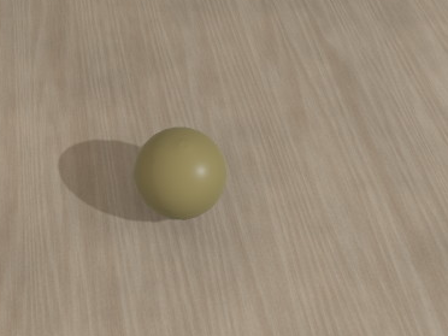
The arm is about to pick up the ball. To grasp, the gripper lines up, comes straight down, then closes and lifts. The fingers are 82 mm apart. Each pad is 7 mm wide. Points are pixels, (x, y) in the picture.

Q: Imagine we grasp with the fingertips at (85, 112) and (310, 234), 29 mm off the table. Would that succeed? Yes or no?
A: No
